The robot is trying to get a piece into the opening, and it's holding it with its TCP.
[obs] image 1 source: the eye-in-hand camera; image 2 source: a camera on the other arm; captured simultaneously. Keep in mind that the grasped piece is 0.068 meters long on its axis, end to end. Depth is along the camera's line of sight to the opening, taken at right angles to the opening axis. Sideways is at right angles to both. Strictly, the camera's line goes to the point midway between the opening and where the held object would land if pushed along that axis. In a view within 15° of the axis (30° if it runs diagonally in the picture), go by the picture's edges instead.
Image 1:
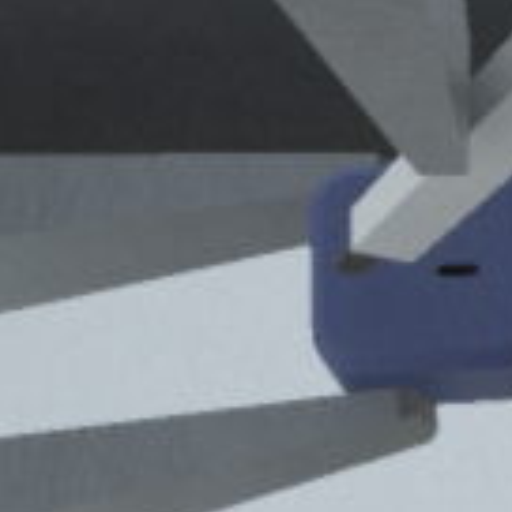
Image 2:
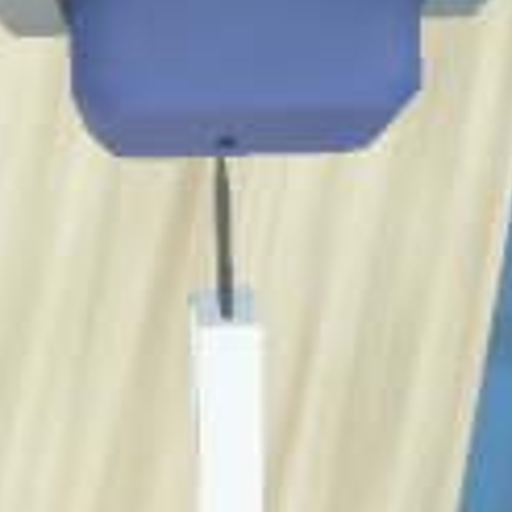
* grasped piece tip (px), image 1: (345, 271)
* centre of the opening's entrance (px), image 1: (457, 269)
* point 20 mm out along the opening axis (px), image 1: (440, 200)
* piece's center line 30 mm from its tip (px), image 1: (455, 165)
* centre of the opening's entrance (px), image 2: (225, 142)
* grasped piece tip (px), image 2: (221, 163)
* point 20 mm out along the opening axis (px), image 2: (233, 388)
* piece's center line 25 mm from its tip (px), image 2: (227, 452)
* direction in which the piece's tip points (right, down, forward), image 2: [-0.02, -0.86, -0.50]
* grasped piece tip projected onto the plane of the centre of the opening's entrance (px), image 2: (220, 117)
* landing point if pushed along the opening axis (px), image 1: (350, 281)
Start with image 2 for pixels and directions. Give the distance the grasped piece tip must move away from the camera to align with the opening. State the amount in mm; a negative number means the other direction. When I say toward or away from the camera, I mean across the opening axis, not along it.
12.3
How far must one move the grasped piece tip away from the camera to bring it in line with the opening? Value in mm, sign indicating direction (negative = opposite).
12.3
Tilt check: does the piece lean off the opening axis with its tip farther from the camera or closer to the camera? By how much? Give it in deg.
closer, 29°
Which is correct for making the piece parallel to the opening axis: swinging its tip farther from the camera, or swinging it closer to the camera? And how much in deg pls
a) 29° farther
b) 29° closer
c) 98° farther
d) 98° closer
a
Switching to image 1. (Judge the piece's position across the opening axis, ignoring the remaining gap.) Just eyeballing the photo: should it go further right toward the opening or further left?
It should go further right.
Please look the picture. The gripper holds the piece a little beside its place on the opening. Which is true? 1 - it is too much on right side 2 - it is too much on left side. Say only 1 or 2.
2
